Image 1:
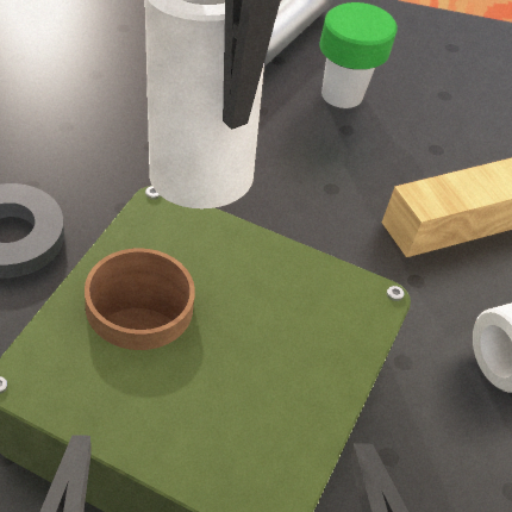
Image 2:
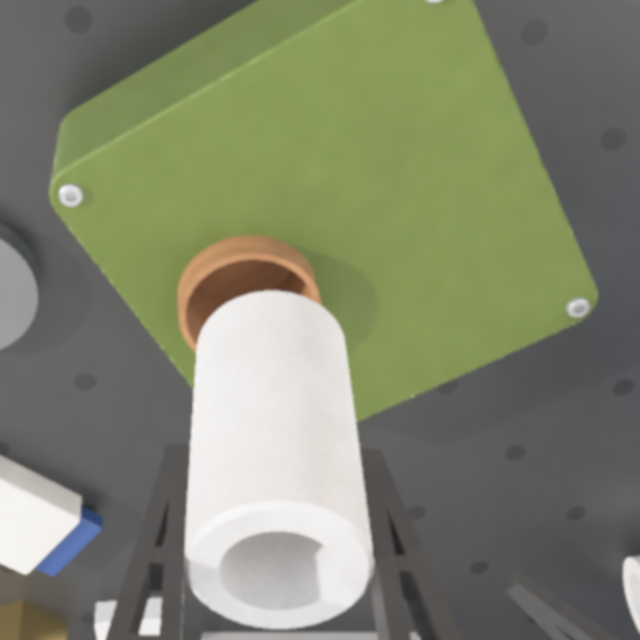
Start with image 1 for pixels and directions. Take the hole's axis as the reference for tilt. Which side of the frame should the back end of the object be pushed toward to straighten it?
Right
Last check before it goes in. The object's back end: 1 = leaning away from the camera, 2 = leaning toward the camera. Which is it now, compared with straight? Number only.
1
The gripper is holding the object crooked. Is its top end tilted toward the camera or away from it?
away
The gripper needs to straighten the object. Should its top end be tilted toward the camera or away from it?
toward
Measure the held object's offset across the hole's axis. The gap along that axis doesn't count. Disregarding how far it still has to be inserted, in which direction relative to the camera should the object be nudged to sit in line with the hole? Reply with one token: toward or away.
toward
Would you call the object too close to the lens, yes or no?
No
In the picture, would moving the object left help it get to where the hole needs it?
Yes
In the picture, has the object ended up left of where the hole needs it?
No
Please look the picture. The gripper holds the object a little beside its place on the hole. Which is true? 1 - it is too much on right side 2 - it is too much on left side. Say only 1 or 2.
1
